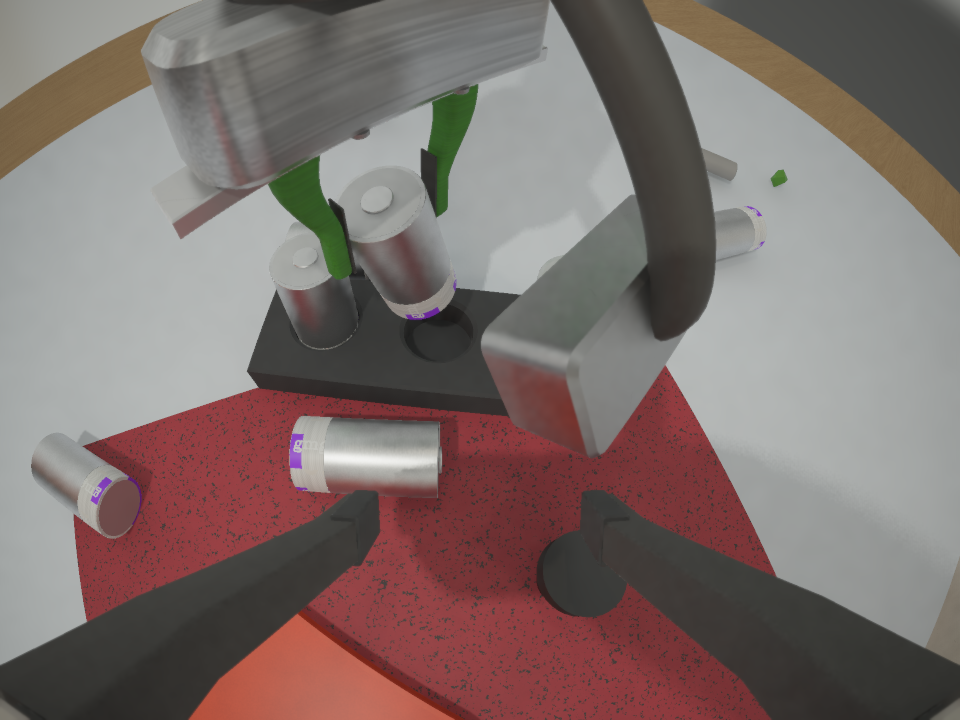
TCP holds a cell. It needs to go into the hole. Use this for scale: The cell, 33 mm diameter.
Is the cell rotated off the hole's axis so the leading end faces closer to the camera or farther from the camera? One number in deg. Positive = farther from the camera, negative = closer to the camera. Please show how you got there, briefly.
Leading end at (419, 286)
50 mm back along its center line: (386, 220)
If it were straight, that would be at (415, 199)
The difference has a component of 15.5 px closer to the camera
At about 1.85 px/mm, that's 15.5 / 1.85 = 8.4 mm
Its tail end leans asin(8.4 / 50) = 10° that way, so its leading end points farther from the camera
=> 10

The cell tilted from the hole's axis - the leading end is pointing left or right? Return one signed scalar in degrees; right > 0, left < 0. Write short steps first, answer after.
Leading end at (419, 286)
50 mm back along its center line: (386, 220)
If it were straight, that would be at (415, 199)
The difference has a component of 28.7 px left
At about 2.81 px/mm, that's 28.7 / 2.81 = 10.2 mm
Its tail end leans asin(10.2 / 50) = 12° that way, so its leading end points right
=> 12

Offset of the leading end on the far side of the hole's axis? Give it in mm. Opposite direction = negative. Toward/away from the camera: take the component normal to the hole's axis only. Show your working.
Leading end at (419, 286), hole at (438, 328)
Gap along the axis ≈ 26.4 mm
Pushed straight in, it lands at (421, 320)
Its miss has a component of 9.6 px farther from the camera
Scale that way ≈ 1.7 px/mm
Offset = 9.6 / 1.7 = 5.6 mm
=> 5.6
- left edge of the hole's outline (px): (403, 330)
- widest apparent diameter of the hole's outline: 70 px
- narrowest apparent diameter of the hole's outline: 58 px
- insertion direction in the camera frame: [-0.07, 0.50, 0.87]
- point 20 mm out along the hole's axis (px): (438, 304)
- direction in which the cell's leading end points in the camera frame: [0.12, 0.33, 0.94]
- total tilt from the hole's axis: 15°
